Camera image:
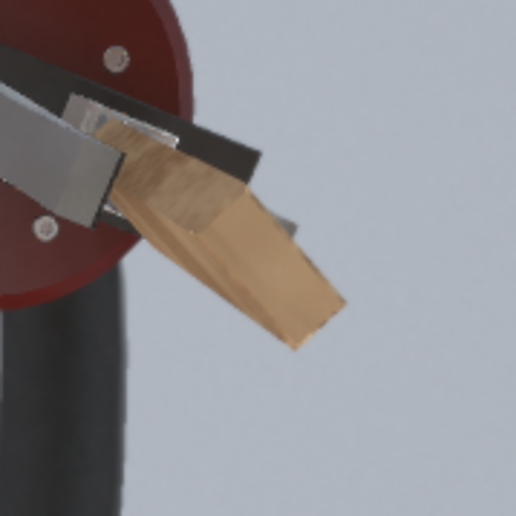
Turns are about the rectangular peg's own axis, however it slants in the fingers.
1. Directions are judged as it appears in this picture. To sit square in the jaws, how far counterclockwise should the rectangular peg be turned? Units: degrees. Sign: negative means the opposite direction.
+25

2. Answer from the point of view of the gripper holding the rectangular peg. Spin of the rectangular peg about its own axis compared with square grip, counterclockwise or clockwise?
counterclockwise
